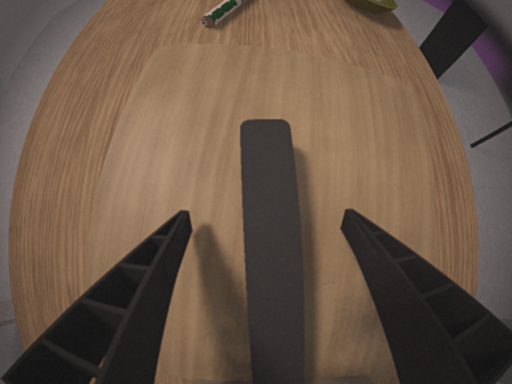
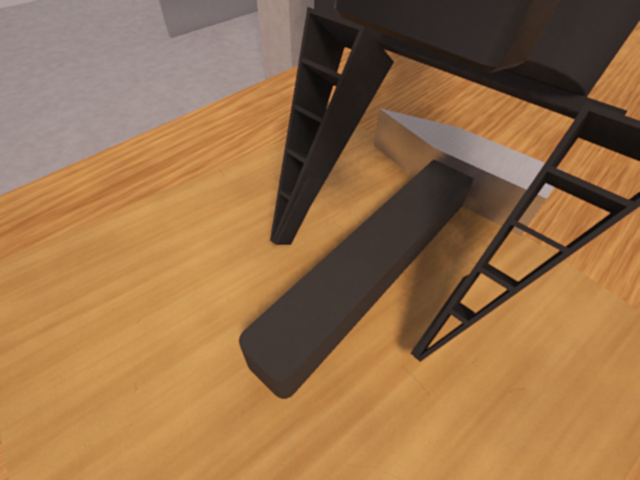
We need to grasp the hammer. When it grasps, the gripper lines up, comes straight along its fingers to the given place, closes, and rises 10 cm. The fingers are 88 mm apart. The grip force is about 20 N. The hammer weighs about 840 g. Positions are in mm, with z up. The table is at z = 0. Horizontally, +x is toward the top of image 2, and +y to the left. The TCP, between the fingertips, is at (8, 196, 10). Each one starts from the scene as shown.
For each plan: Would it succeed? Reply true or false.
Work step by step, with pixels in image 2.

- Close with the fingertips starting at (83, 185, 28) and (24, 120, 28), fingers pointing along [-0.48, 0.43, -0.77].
Open fingertips: (355, 172) and (492, 248)
Their height above the table: 28 mm
Way in: clear.
The fingers overlap it by 1 mm from their tips.
They meet a corner or a slope.
That's too steep for friction to hold.
Answer: false

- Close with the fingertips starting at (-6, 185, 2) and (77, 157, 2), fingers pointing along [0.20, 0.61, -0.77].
Open fingertips: (363, 325) and (395, 208)
Their height above the table: 2 mm
Way in: a finger hits the hammer at (447, 191).
Answer: false
